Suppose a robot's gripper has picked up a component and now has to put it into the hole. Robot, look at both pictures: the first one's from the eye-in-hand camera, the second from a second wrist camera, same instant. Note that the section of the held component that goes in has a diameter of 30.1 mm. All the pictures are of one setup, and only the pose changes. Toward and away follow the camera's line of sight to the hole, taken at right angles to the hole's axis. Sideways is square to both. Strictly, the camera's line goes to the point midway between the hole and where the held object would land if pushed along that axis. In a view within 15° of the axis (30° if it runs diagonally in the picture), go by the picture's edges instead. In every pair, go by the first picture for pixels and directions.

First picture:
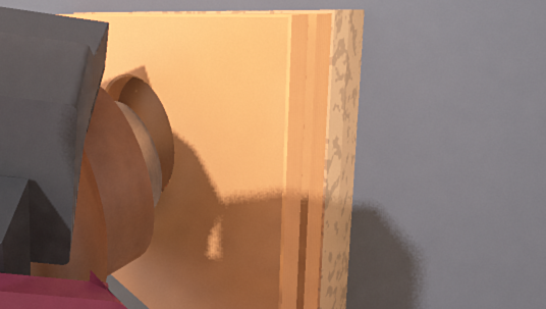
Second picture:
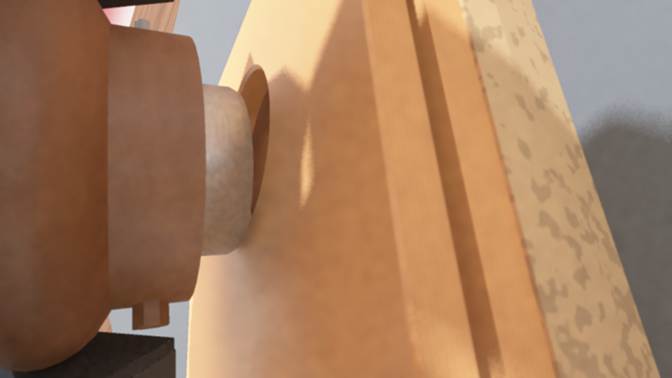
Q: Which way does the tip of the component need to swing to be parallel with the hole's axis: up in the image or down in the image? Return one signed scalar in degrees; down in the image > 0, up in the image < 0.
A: 4
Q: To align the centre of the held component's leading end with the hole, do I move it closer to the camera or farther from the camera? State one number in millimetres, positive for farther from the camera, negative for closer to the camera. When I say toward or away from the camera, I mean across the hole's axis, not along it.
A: -1.7

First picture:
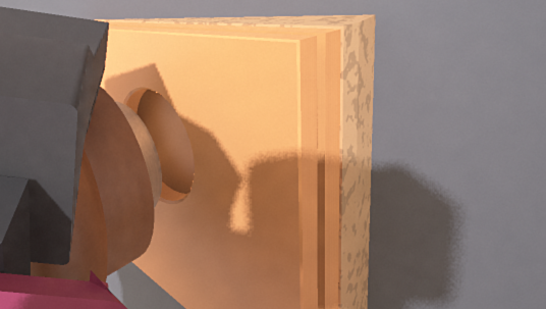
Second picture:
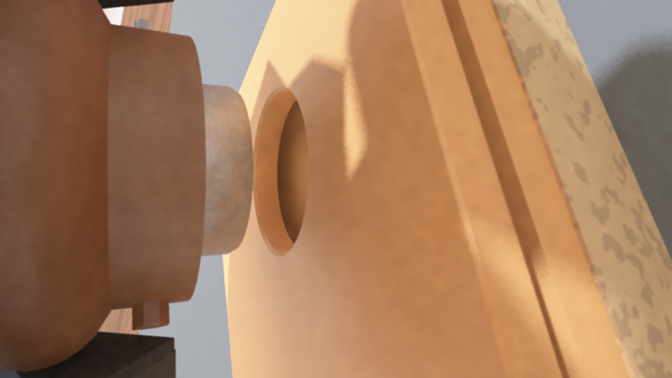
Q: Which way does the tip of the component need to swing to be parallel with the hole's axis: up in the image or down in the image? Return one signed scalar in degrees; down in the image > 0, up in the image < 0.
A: 0
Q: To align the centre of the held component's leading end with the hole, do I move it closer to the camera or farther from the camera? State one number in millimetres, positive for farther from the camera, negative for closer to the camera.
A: 0.0

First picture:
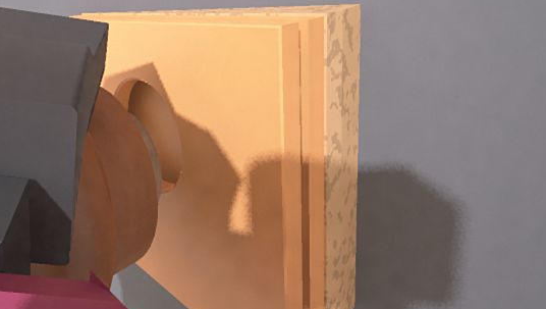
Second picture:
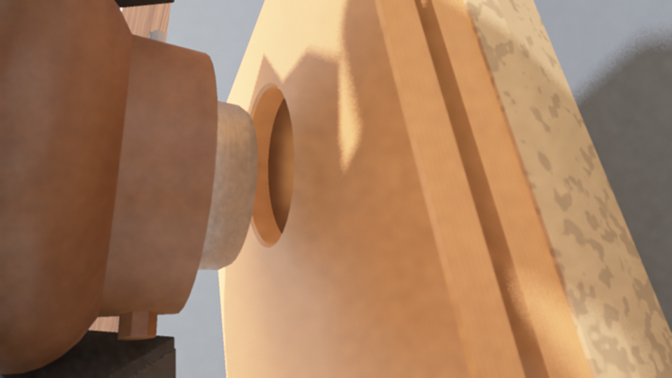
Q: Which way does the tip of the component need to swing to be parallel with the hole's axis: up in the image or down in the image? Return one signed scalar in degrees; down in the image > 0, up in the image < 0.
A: -2

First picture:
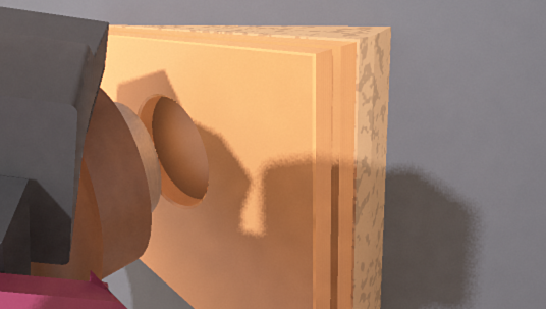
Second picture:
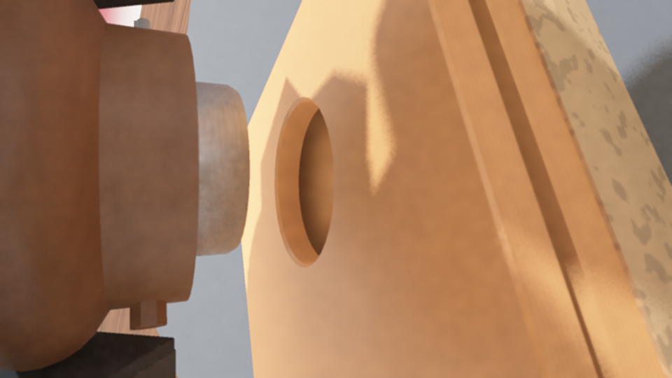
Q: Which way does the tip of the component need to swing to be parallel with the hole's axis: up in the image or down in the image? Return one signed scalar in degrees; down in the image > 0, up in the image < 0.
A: 0
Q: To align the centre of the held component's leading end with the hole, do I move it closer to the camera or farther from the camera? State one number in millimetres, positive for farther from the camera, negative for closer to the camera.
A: 1.0
